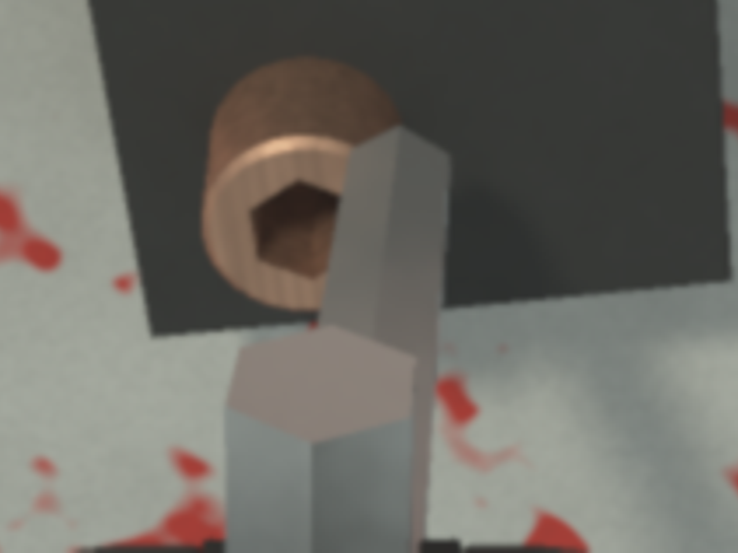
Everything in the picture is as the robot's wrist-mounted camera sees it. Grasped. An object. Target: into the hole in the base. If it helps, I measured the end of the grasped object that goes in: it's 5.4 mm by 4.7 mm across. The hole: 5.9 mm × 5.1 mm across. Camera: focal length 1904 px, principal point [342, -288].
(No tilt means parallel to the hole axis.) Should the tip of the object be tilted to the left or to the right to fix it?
The tip should be tilted to the left.

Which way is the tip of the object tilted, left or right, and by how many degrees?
Right, 5 degrees

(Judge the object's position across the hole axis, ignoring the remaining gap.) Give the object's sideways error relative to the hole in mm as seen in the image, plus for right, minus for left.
+4.5 mm

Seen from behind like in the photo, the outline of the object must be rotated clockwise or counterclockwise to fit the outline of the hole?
counterclockwise

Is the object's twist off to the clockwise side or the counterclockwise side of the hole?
clockwise

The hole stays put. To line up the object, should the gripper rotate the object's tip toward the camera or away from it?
Rotate the tip 8° toward the camera.

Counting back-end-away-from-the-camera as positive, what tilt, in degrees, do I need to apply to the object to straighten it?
8 degrees

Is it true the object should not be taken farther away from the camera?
No
